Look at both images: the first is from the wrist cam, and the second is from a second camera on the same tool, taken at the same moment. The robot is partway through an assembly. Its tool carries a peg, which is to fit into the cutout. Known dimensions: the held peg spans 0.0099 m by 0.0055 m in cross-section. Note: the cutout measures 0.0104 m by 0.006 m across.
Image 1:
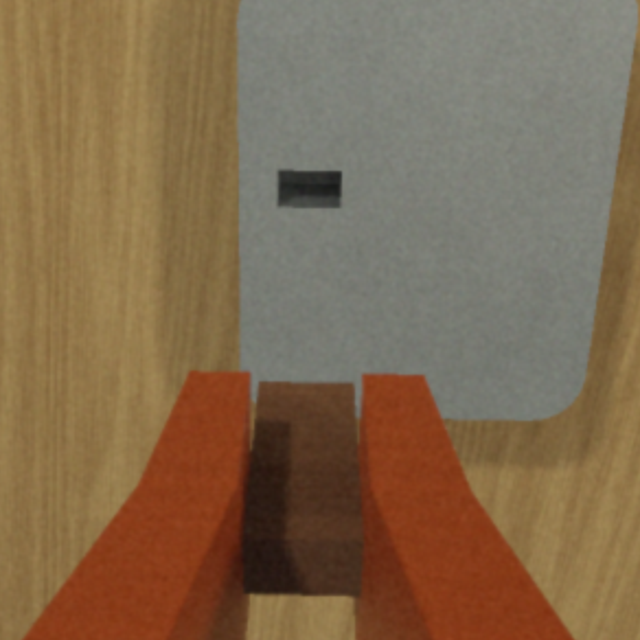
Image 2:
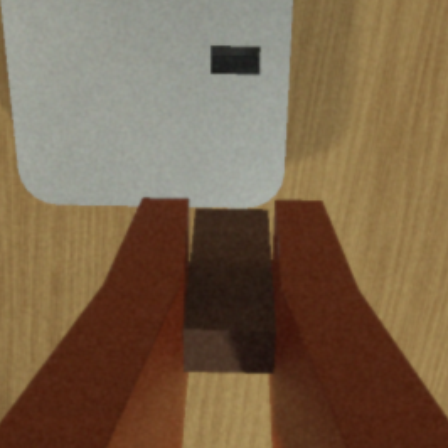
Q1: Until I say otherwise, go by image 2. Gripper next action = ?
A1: It's lined up and straight, so slide it straight in.
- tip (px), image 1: (305, 406)
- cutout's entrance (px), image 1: (309, 189)
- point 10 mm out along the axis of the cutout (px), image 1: (308, 207)
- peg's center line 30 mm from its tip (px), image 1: (302, 564)
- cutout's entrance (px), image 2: (235, 60)
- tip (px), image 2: (231, 227)
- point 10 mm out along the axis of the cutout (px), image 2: (235, 74)
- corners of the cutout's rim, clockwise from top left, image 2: (210, 45), (260, 46), (259, 74), (210, 74)
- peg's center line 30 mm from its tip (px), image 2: (229, 348)
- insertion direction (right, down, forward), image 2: [0.04, -0.51, 0.86]
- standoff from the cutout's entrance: 79.7 mm
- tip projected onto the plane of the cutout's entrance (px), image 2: (234, 60)
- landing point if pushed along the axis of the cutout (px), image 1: (310, 189)
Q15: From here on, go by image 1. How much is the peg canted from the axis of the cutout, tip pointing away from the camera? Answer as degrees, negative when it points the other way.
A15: 0
